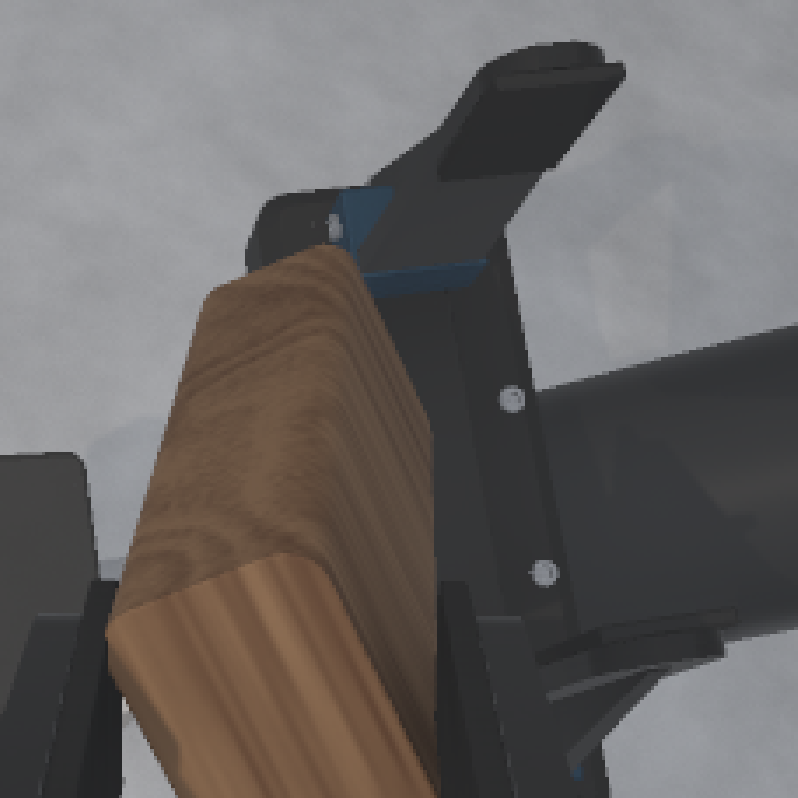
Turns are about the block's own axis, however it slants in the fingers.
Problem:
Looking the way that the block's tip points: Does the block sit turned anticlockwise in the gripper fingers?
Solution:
Yes
